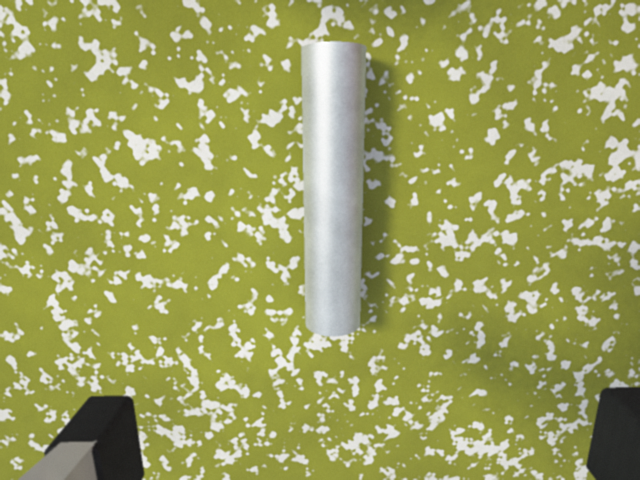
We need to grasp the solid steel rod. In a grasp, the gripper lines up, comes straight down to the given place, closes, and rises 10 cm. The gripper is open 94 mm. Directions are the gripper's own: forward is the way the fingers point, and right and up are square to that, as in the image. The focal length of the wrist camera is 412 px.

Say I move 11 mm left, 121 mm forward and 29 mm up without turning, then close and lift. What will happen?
It's held firmly, and lifts cleanly.
